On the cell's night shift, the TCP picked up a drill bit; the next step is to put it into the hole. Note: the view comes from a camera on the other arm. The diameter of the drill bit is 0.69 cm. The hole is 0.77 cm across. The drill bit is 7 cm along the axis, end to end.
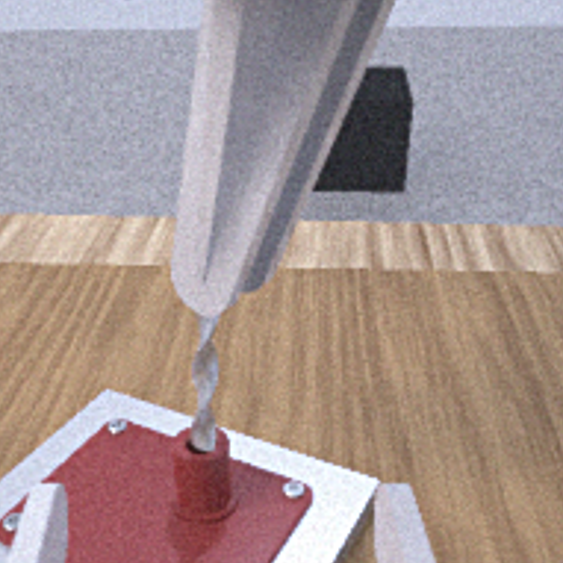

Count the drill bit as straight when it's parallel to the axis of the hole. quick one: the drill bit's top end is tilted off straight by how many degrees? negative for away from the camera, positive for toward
-11°

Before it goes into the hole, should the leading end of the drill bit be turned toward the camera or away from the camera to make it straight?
away

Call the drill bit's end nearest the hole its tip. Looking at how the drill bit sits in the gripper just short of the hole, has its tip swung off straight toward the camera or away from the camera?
Its tip has swung 11° toward the camera.

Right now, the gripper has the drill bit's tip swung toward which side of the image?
Left

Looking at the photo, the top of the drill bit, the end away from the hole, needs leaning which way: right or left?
left

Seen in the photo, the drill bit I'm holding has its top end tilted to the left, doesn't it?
No

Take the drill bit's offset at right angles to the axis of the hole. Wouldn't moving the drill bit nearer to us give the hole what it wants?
No

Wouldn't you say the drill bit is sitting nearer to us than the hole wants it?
Yes

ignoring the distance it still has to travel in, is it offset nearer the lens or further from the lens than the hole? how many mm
nearer the lens, 4.3 mm
